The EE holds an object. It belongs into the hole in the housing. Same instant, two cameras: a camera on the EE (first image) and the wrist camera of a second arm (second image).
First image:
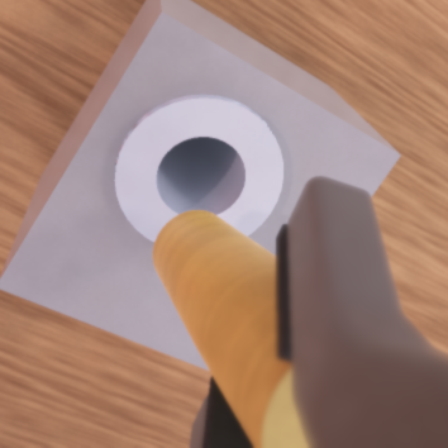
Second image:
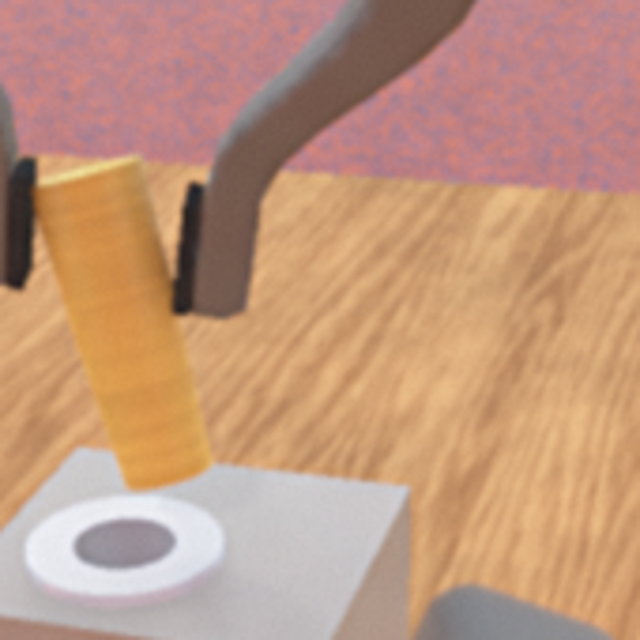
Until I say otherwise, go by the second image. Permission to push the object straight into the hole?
Not yet. Swing the object's back end 11° to the right and 13° toward the viewer, pivoting on its leading end. Move the object 7.1 mm to the left and 1.3 mm away from the viewer. Then slide it straight in.
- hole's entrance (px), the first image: (201, 178)
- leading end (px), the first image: (192, 249)
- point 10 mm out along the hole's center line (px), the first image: (206, 205)
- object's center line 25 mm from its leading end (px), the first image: (259, 324)
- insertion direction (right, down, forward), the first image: [-0.19, -0.30, 0.93]
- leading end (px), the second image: (168, 474)
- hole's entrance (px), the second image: (124, 543)
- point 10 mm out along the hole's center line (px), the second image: (118, 481)
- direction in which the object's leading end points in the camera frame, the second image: [0.25, 0.91, 0.32]
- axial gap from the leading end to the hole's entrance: 11.2 mm
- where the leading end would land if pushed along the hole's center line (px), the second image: (173, 543)
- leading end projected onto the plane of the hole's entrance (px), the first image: (188, 215)
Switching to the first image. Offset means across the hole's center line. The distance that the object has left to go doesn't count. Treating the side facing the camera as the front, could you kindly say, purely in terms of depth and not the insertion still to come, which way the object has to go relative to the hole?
Toward the front
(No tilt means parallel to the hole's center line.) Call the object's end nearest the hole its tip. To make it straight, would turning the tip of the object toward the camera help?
Yes
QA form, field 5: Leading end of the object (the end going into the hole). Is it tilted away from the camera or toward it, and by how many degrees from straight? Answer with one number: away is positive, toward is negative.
7°
